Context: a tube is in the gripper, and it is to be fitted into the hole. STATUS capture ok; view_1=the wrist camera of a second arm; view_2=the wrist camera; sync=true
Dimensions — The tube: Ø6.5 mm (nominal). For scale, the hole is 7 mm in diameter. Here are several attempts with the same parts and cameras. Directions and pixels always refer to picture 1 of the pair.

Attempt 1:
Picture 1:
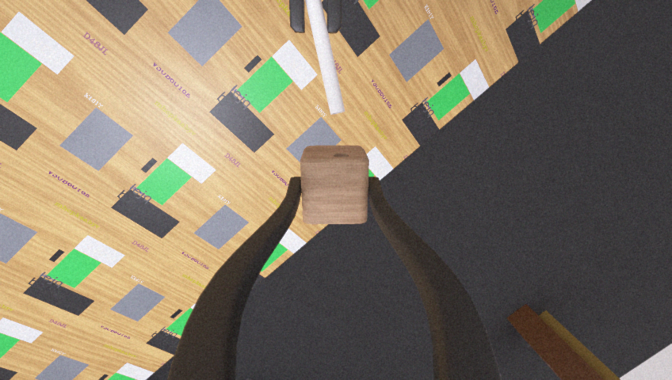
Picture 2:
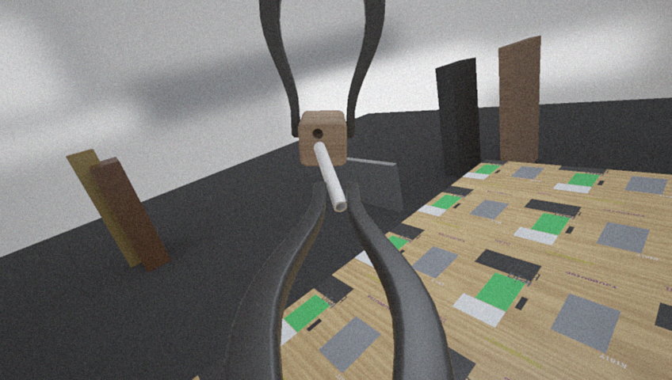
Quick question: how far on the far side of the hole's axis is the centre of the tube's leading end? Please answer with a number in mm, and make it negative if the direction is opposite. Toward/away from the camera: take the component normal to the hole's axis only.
2

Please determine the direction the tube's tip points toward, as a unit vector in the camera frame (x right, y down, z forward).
[0.22, 0.97, 0.14]

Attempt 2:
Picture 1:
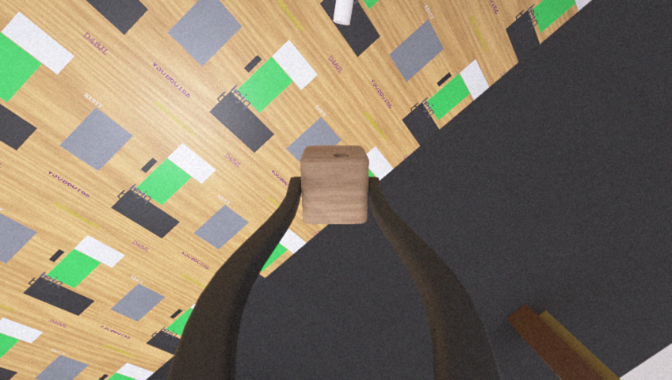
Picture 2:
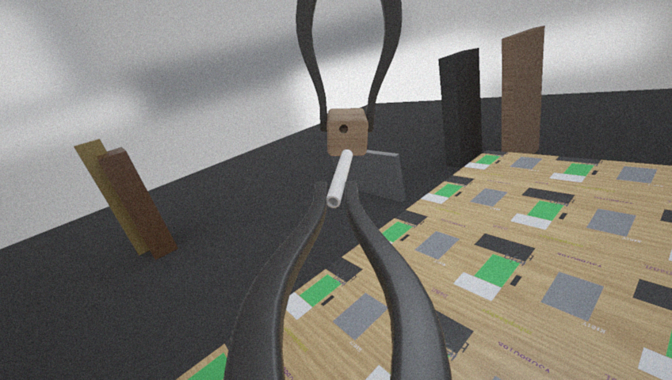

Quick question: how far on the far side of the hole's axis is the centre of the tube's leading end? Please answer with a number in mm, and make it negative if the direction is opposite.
-2

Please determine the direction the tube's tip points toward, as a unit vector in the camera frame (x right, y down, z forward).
[-0.16, 0.93, 0.33]

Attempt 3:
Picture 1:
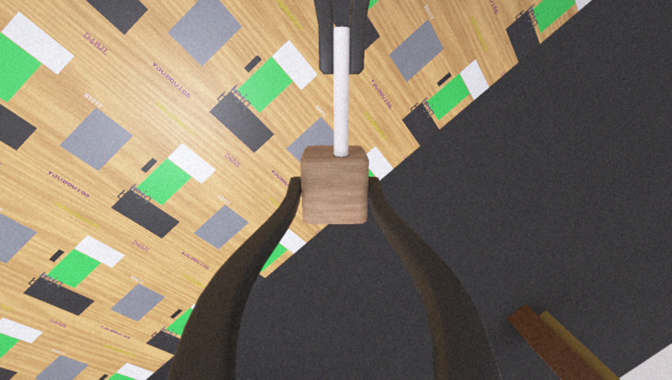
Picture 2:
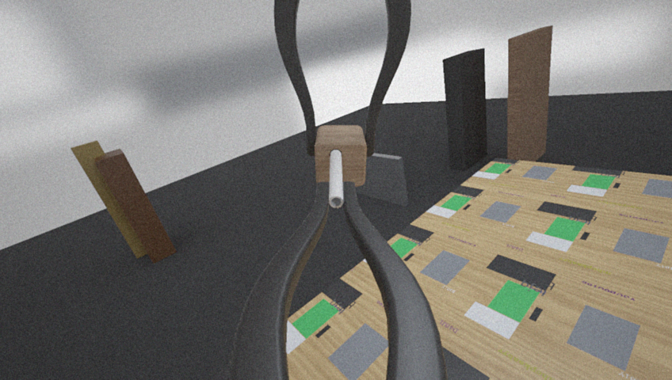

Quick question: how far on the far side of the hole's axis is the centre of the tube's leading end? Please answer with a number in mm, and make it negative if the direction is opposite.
0

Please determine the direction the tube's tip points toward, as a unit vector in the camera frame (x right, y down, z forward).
[0.00, 0.94, 0.34]

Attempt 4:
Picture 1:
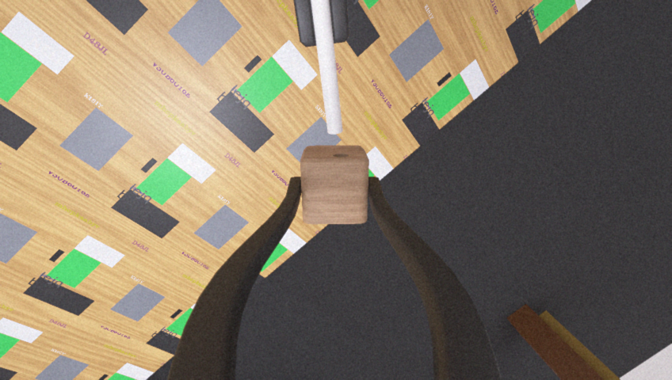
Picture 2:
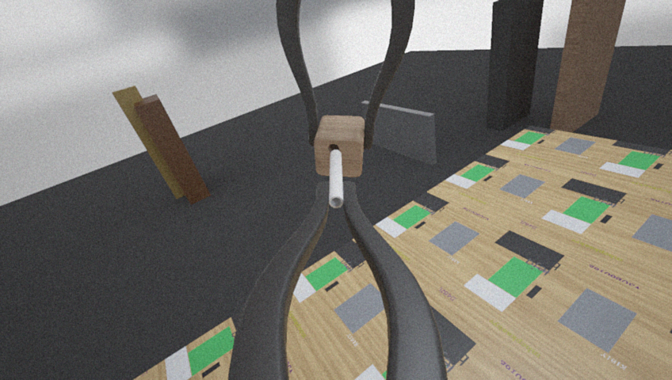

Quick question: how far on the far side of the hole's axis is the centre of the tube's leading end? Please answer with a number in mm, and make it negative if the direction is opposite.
-3

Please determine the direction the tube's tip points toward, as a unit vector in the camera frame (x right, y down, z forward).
[0.11, 0.87, 0.49]
